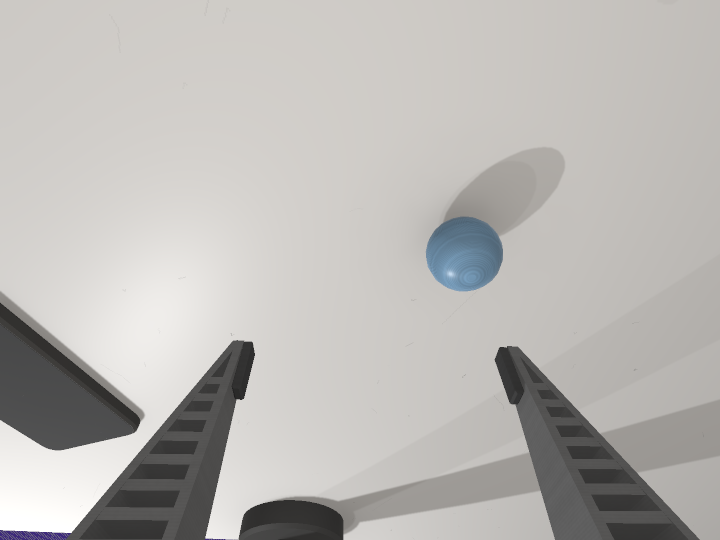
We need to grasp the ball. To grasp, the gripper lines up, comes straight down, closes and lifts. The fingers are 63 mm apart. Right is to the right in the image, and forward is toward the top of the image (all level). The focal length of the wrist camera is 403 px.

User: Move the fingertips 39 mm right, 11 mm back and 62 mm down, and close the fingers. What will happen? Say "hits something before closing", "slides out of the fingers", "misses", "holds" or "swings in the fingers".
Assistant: holds

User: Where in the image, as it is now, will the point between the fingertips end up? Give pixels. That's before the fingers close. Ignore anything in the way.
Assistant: (466, 249)

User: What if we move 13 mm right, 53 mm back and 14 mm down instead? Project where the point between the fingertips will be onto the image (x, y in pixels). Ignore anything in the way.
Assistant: (407, 416)

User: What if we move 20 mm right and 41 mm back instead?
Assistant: (436, 434)

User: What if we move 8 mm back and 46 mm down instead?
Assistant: (370, 268)

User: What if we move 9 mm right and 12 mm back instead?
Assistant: (406, 378)

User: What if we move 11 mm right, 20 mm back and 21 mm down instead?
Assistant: (405, 342)

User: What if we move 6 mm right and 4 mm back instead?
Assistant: (397, 360)

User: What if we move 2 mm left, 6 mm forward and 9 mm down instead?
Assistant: (367, 309)

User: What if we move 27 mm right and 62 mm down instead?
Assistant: (440, 224)
